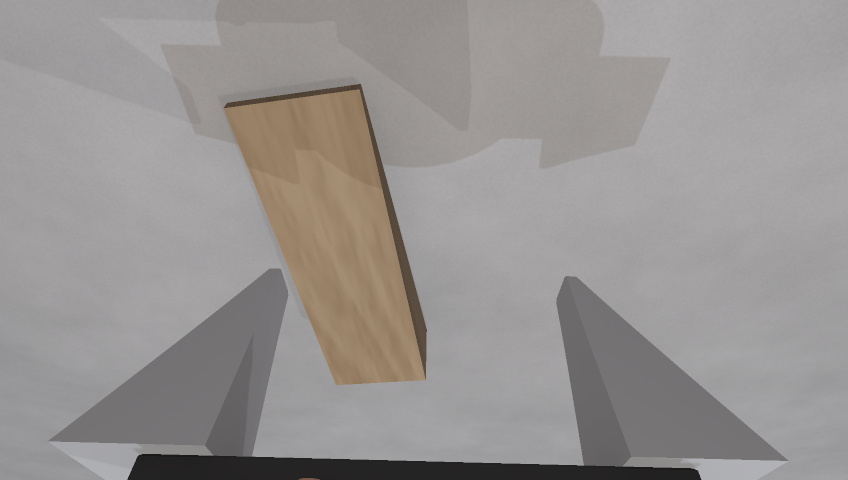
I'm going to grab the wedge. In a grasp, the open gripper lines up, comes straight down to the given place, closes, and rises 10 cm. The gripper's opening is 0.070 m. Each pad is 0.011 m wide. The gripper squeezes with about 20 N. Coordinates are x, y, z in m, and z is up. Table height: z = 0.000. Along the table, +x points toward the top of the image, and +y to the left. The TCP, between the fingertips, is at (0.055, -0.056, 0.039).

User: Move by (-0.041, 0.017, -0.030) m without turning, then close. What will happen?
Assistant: It's held firmly, and lifts cleanly.
